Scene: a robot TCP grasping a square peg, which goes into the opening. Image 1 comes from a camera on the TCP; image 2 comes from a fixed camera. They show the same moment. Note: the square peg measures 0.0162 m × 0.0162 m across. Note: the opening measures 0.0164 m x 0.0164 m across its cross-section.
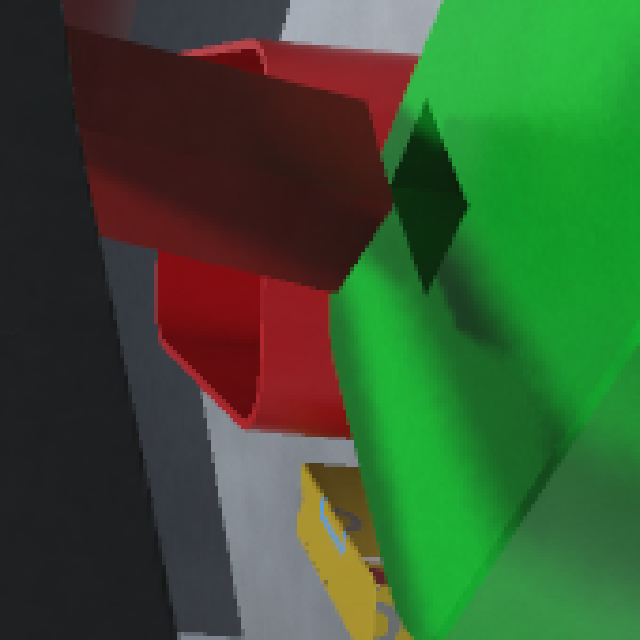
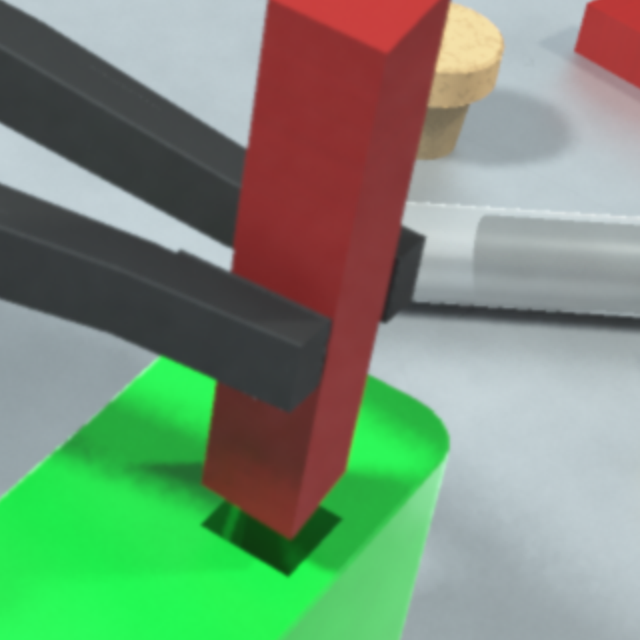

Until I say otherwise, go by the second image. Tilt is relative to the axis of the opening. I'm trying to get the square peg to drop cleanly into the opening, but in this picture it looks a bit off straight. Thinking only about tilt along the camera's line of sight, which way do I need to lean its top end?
Away from the camera
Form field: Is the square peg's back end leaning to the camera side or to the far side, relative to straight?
The back end leans 9° to the camera side.
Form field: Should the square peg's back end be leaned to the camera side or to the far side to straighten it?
The back end should be leaned 9° to the far side.
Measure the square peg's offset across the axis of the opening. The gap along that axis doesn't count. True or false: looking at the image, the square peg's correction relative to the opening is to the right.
True
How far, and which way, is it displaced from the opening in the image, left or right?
1 mm left
